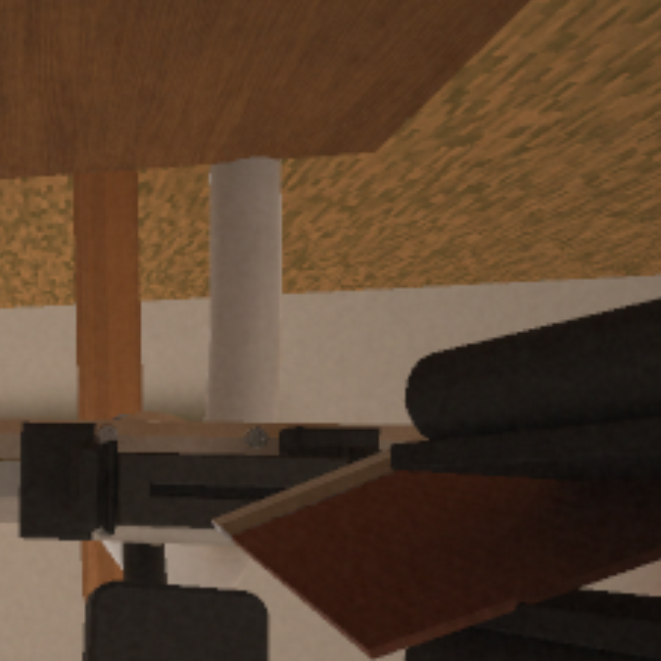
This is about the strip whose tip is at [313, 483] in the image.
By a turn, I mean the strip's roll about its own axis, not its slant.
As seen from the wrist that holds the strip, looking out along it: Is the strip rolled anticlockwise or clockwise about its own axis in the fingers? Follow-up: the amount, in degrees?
anticlockwise, 25.2°
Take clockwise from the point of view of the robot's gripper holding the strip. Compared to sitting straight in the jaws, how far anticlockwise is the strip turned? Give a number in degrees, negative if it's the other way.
+25.2
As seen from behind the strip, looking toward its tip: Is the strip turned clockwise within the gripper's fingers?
no
